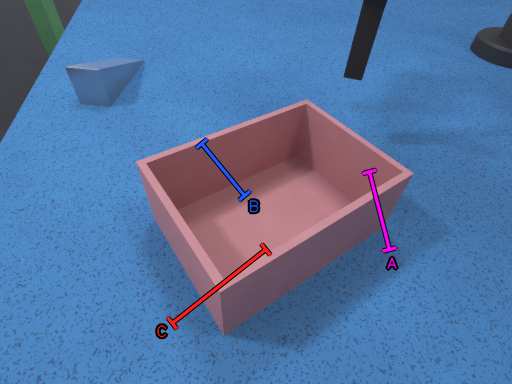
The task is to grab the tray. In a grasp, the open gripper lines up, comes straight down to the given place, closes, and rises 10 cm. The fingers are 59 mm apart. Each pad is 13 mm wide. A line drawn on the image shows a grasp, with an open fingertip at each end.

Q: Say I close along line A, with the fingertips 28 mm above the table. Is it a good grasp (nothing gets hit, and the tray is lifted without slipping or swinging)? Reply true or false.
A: false
